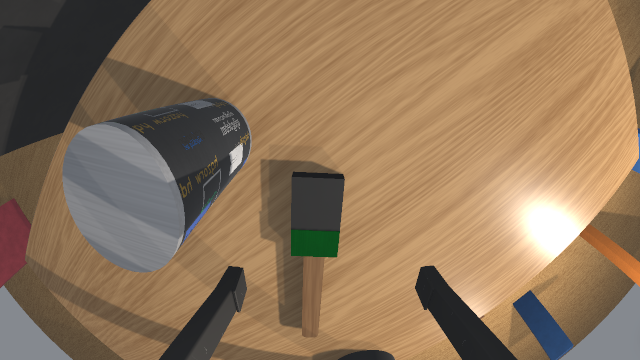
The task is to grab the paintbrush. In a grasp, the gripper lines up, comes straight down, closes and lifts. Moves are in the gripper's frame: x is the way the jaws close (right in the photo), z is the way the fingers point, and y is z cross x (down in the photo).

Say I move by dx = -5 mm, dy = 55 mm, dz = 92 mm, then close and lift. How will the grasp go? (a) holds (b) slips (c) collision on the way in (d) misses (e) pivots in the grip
a

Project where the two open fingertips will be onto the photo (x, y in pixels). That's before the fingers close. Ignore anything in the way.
[270, 257] and [368, 258]

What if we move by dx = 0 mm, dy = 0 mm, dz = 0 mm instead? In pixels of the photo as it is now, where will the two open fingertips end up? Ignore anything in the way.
[245, 278] and [417, 278]

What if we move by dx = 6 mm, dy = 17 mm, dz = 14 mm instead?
[263, 284] and [412, 282]

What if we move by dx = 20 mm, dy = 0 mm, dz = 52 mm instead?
[292, 227] and [420, 227]

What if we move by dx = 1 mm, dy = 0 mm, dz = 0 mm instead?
[247, 278] and [419, 277]
